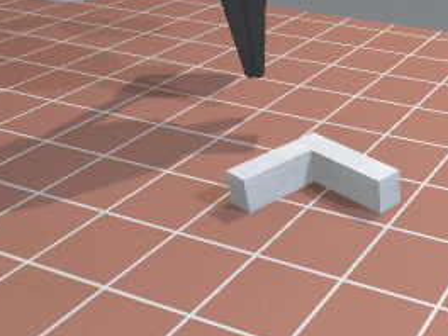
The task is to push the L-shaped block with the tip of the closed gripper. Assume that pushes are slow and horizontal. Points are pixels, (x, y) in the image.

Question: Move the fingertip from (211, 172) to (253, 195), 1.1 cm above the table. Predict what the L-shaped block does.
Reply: It slides, and turns counterclockwise by about 25° (seen from above).
